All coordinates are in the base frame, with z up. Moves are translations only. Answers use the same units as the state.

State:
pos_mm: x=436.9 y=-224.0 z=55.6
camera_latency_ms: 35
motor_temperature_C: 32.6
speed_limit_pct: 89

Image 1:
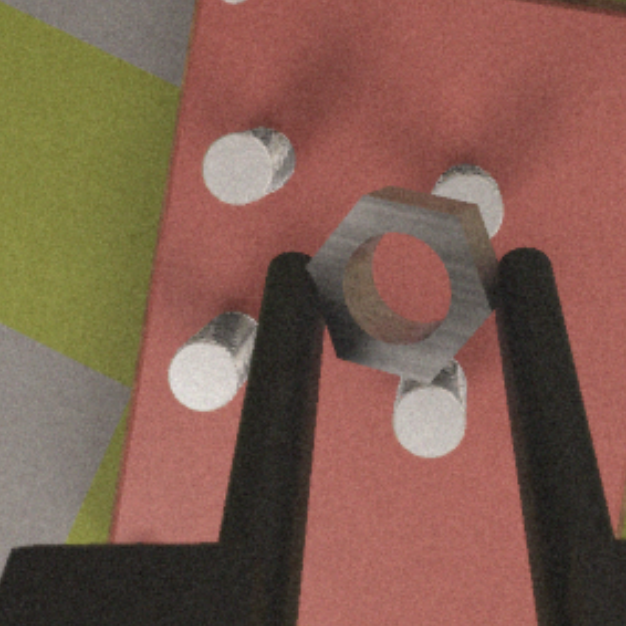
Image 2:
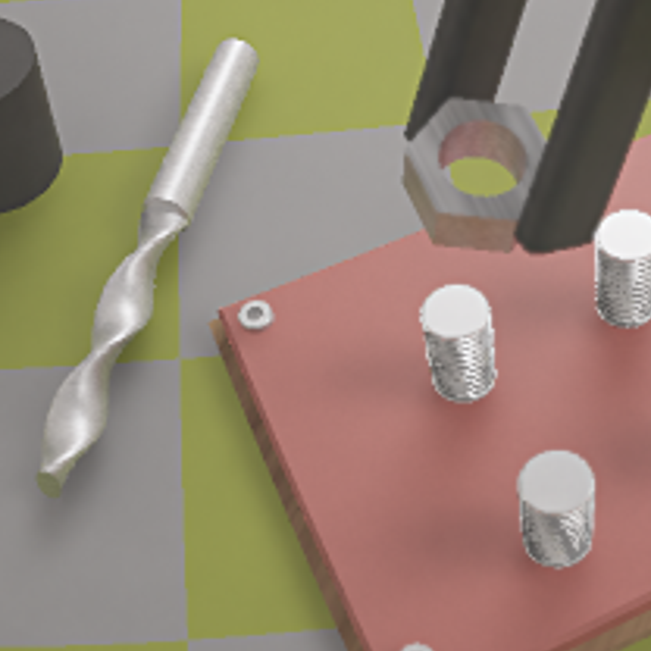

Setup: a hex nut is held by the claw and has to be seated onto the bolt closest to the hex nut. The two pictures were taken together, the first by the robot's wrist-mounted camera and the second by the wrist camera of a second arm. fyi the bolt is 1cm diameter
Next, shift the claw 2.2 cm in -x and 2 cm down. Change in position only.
x=-22.0 y=0.0 z=-20.0
